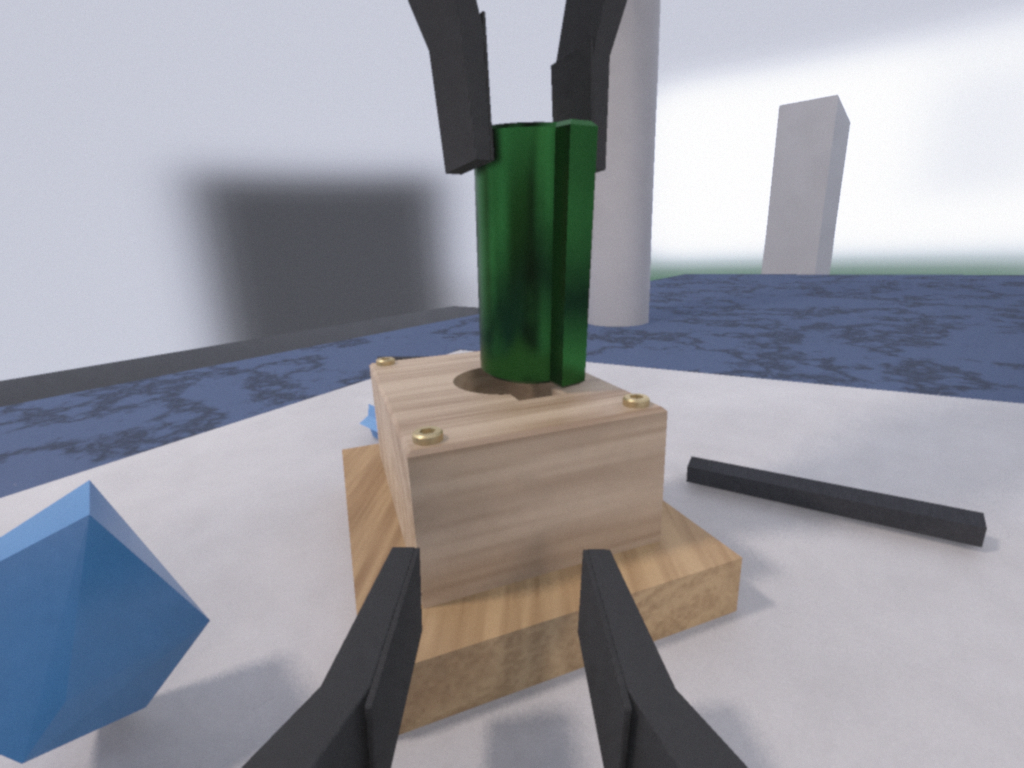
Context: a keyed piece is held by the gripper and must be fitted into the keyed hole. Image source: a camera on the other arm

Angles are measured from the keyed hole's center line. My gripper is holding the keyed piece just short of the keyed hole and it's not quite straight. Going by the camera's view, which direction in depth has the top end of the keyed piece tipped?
Toward the camera
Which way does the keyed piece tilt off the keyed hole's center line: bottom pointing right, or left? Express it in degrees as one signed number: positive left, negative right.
2
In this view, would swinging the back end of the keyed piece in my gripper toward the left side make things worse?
No
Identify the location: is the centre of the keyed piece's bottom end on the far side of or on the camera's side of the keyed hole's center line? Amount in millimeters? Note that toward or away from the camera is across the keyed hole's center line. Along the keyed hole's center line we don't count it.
1.1 mm to the far side
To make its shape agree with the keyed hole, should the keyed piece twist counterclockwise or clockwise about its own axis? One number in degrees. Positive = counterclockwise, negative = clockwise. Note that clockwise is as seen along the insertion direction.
-12
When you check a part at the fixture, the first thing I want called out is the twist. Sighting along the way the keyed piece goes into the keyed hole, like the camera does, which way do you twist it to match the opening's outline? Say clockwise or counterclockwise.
clockwise
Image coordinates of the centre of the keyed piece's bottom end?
(531, 367)
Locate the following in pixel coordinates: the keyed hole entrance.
(510, 377)
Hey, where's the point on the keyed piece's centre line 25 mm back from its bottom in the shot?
(531, 287)
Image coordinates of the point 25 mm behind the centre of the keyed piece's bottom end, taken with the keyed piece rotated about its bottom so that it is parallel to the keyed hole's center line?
(528, 287)
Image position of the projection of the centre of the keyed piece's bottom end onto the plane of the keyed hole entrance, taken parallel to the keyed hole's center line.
(531, 376)
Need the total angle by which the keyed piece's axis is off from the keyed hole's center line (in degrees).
5
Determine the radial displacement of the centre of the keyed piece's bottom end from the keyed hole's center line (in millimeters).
6.7
